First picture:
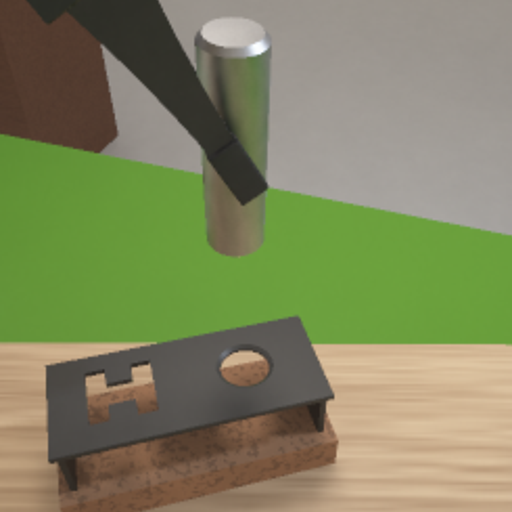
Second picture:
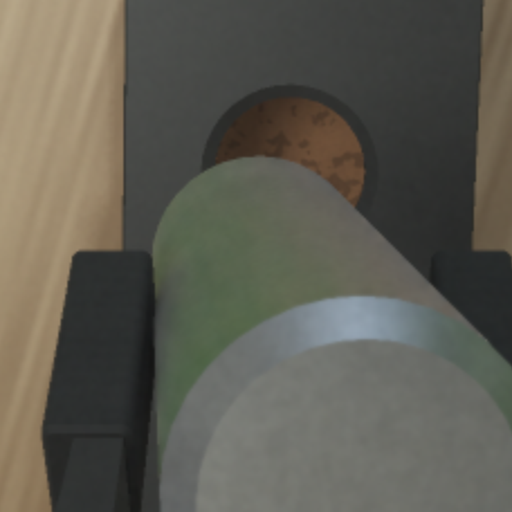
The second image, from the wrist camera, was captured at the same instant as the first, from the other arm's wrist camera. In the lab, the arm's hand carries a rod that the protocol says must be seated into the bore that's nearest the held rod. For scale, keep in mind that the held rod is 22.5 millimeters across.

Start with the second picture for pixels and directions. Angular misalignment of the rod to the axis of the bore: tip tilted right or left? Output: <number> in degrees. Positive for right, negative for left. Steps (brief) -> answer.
Tip at [256, 258]
50 mm back along its center line: [305, 370]
If it were straight, that would be at [242, 374]
The difference has a component of 63.2 px right
At about 13.27 px/mm, that's 63.2 / 13.27 = 4.8 mm
Its back end leans asin(4.8 / 50) = 6° that way, so its tip points left
Answer: -6
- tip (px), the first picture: [235, 240]
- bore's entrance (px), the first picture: [244, 365]
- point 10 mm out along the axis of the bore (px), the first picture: [244, 350]
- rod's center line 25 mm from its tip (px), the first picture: [235, 188]
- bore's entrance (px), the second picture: [289, 173]
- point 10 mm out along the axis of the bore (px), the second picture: [289, 181]
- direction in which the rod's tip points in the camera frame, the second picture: [-0.10, -0.15, 0.98]
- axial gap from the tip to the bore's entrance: 70.8 mm
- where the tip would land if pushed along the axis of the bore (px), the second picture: [267, 177]
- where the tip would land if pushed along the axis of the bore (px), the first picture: [241, 360]

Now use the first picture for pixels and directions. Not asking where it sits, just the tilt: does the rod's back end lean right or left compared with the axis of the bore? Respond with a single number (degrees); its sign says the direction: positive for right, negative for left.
2

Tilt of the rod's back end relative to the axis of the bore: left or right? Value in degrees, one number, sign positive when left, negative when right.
-2
